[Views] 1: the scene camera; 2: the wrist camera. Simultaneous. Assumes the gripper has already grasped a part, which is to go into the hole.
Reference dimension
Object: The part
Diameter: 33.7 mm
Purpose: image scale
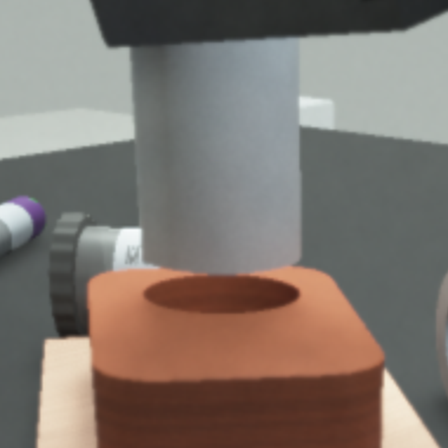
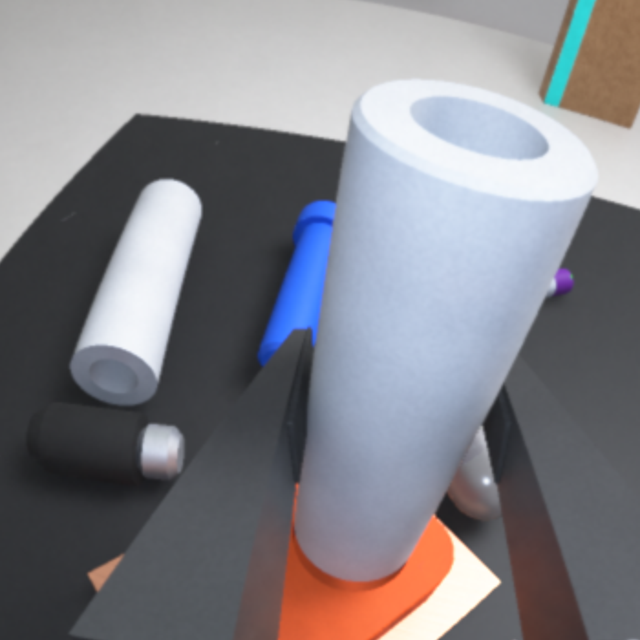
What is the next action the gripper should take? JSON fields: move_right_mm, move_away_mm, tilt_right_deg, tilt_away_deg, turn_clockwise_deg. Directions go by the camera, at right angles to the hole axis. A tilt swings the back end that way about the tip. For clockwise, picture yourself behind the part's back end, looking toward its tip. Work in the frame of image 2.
{"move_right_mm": 0.0, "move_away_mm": 0.0, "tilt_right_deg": 0, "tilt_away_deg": 0, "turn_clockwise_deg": 0}
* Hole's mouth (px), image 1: (222,292)
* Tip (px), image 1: (221,255)
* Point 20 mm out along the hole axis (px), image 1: (219,199)
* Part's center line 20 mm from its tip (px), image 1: (218,160)
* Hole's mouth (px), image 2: (352,536)
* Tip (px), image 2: (356,524)
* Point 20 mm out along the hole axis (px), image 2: (362,503)
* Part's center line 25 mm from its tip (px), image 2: (371,477)
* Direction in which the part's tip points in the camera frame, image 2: [-0.19, 0.71, 0.68]
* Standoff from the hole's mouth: 8 mm
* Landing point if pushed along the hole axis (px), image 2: (352,536)
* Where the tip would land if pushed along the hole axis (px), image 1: (222,292)
